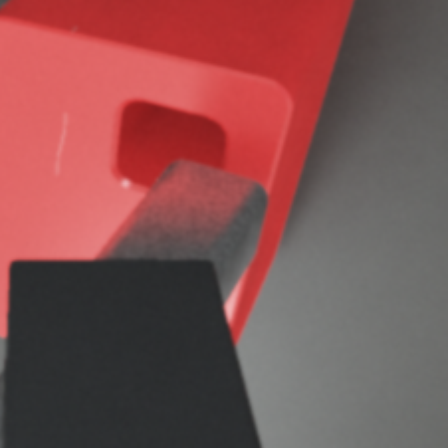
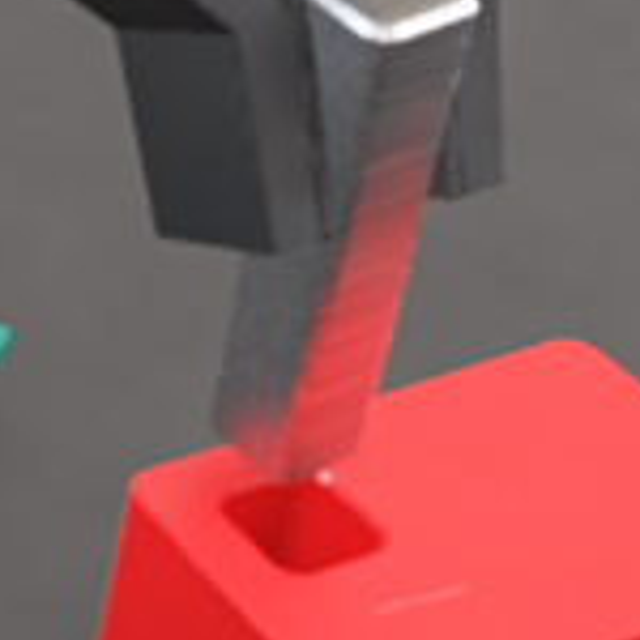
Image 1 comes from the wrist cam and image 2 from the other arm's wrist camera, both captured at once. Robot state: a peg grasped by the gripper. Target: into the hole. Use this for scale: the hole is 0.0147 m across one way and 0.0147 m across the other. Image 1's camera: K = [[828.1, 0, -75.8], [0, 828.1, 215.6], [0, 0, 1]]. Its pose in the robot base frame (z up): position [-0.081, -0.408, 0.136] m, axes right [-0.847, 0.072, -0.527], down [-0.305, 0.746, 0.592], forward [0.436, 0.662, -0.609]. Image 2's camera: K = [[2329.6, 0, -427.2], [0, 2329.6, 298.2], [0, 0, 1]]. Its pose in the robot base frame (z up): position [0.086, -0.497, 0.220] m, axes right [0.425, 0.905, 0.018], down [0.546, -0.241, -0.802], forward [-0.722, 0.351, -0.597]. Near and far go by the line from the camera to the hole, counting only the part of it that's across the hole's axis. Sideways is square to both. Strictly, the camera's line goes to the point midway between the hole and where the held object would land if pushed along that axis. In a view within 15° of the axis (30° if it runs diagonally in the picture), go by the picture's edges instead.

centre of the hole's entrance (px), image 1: [166, 154]
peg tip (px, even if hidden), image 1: [212, 208]
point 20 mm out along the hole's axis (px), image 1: [110, 242]
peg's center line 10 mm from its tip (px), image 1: [185, 248]
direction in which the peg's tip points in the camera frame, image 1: [0.57, -0.51, 0.64]
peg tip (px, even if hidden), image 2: [283, 438]
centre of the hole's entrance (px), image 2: [301, 519]
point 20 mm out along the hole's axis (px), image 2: [338, 382]
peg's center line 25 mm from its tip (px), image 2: [320, 274]
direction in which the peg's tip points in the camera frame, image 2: [0.04, 0.75, 0.66]
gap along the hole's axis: 4.5 mm
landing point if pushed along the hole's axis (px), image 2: [275, 468]
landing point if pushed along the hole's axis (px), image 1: [223, 189]

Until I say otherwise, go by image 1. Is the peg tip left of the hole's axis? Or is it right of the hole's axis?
right

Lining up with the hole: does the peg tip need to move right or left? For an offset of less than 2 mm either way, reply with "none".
left

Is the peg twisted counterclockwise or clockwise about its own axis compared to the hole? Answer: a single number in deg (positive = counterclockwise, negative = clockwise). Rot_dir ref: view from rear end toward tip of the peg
2

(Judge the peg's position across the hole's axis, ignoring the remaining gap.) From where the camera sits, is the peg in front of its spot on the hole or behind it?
behind

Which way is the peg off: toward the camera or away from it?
Away from the camera, 0.8 mm.

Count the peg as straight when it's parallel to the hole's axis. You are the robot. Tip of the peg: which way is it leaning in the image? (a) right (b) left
a

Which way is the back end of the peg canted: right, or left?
It's canted left.
